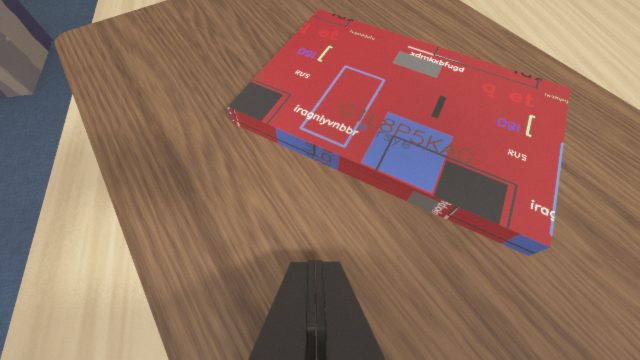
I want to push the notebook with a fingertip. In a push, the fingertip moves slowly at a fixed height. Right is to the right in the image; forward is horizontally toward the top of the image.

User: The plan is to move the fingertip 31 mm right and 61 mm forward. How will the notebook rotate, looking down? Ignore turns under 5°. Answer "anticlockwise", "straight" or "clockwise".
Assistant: straight
